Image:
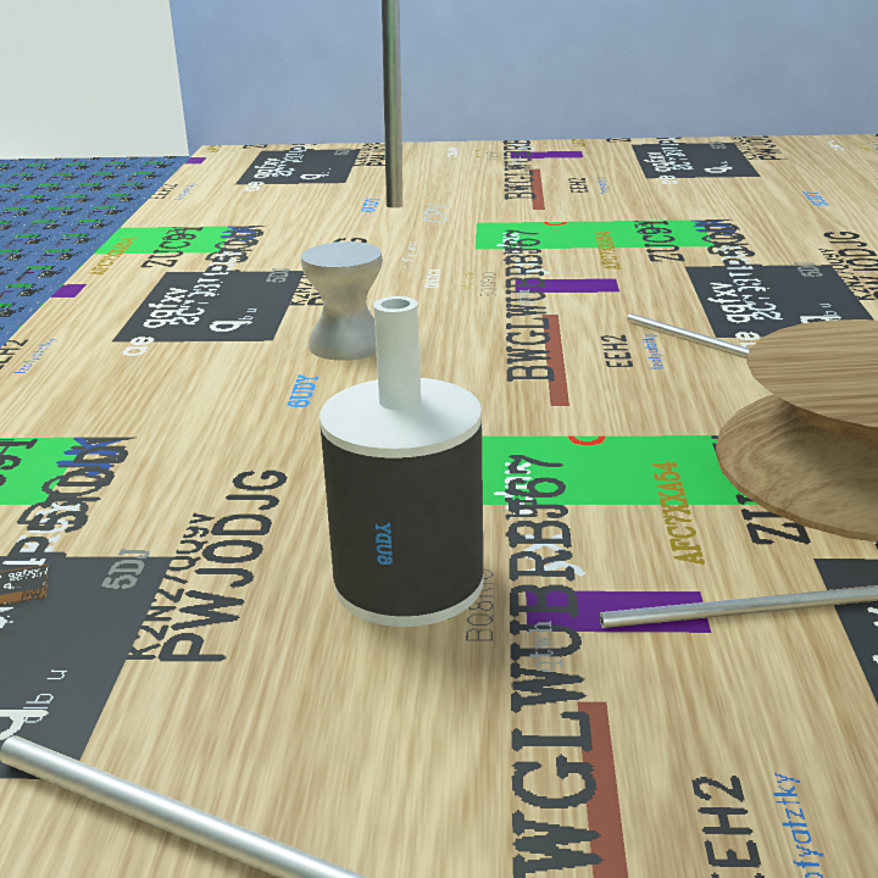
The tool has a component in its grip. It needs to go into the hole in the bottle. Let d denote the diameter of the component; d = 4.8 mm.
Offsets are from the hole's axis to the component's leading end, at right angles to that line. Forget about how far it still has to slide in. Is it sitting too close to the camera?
No
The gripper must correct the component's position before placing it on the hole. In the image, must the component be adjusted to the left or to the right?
To the left
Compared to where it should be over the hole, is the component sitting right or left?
right
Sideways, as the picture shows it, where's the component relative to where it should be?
Too far right
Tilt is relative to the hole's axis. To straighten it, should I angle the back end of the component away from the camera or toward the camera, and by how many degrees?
Toward the camera, 2 degrees
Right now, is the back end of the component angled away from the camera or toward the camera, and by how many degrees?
Away from the camera, 2 degrees
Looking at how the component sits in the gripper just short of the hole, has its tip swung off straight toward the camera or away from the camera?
Its tip has swung 2° toward the camera.
